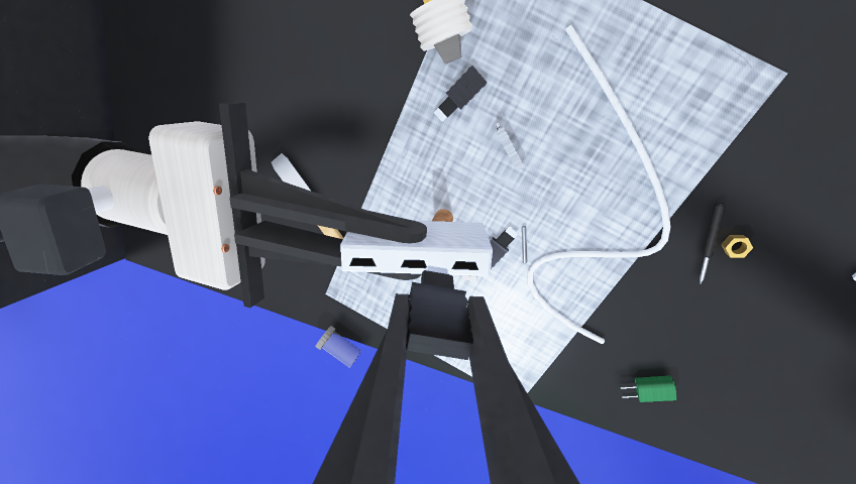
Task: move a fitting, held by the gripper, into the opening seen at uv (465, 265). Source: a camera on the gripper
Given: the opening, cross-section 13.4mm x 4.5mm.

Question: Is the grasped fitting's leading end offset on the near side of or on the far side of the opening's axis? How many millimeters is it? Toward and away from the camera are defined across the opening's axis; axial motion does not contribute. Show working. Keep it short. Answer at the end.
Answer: Tip at [436, 270], opening at [465, 265]
Gap along the axis ≈ 10.2 mm
Pushed straight in, it lands at [436, 261]
Its miss has a component of 7.7 px to the near side
Scale that way ≈ 1.88 px/mm
Offset = 7.7 / 1.88 = 4.1 mm
Answer: Near side, 4.1 mm
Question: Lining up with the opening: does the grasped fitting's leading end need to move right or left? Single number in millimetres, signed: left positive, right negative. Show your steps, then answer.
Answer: Tip at [436, 270], opening at [465, 265]
Gap along the axis ≈ 10.2 mm
Pushed straight in, it lands at [436, 261]
Its miss has a component of 28.2 px left
Scale that way ≈ 2.09 px/mm
Offset = 28.2 / 2.09 = 13.5 mm
Answer: -13.5
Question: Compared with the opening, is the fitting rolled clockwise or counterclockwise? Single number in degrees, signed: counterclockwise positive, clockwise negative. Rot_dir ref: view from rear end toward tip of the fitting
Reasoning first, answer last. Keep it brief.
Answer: Across its tip, its midline runs from [424, 268] to [449, 272]
Matched to the opening, that would run from [424, 270] to [449, 271]
So it's rolled about 9° clockwise
Answer: -9
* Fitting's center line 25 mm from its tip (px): [437, 298]
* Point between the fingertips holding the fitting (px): [438, 311]
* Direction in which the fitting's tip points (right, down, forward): [0.01, -0.40, 0.92]
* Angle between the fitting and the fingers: 6°
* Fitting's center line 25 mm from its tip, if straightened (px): [437, 298]
